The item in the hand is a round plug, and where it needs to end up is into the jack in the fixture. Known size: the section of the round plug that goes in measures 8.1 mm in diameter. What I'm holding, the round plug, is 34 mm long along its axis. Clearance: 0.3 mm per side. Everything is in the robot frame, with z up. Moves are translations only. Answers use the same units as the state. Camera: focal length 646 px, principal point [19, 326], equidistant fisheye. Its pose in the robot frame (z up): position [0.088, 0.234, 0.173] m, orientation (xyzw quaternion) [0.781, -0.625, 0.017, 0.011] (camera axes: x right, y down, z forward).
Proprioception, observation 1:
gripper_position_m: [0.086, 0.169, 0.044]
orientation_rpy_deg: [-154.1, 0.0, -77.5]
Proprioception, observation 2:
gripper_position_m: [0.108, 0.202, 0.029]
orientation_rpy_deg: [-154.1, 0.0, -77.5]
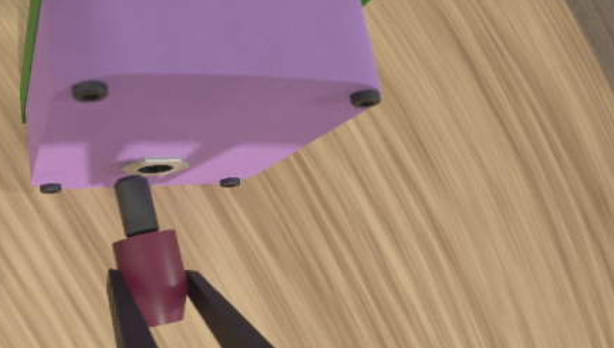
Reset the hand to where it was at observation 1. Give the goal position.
[0.086, 0.169, 0.044]
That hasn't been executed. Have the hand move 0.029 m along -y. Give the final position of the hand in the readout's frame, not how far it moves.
[0.108, 0.173, 0.029]
